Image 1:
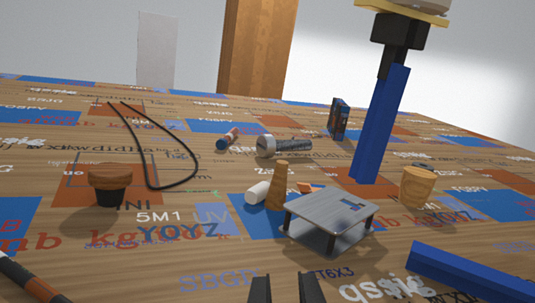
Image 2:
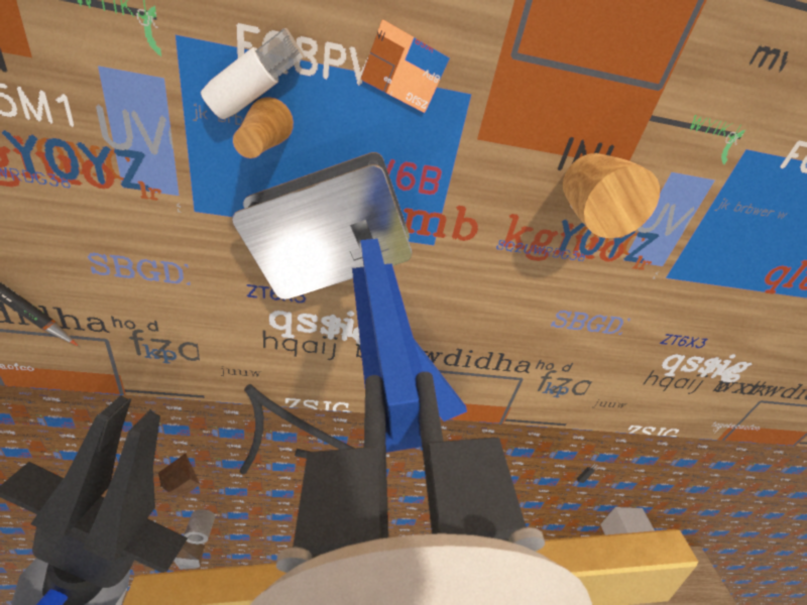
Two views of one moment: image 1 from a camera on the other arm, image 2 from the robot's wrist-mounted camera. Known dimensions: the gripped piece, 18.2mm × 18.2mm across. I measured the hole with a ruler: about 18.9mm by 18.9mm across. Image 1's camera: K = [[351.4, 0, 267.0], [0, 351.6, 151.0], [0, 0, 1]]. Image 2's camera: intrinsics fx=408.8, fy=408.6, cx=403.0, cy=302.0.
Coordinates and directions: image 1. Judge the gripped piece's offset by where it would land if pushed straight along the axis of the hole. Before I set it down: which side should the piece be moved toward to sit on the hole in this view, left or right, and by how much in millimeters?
Left, 1.4 millimeters
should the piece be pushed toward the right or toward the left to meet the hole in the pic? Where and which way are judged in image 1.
toward the left
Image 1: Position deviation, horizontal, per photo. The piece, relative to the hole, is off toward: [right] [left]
Right
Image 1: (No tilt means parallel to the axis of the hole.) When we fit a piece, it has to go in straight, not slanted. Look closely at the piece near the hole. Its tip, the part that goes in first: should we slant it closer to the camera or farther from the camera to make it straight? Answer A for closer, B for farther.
B
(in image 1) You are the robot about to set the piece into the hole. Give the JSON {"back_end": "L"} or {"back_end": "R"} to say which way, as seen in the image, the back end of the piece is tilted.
{"back_end": "R"}
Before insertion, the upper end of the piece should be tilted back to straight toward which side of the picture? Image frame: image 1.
Left
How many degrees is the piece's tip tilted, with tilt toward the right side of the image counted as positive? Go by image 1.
-2.7°
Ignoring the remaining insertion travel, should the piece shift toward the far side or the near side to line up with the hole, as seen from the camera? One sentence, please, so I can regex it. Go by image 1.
It should shift toward the near side.
